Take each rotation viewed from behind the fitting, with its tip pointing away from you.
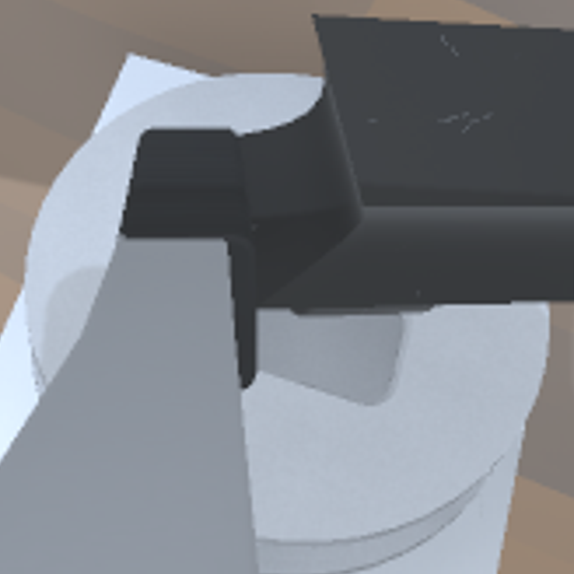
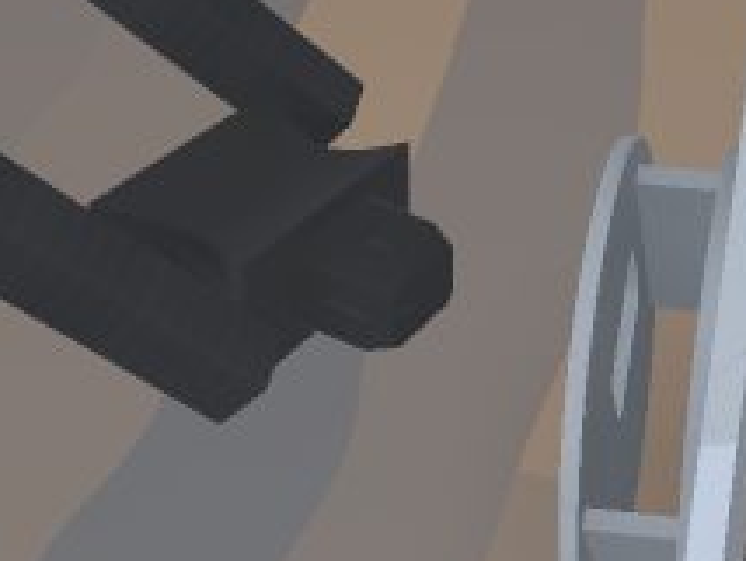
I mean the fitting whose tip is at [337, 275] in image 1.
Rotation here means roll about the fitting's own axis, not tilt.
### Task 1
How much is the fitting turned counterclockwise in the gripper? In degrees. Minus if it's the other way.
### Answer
10

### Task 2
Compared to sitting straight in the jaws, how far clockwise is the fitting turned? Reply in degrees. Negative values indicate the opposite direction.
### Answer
-10

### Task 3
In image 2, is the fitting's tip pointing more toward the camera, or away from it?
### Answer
Toward

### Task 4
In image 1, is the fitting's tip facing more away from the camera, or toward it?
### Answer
Away
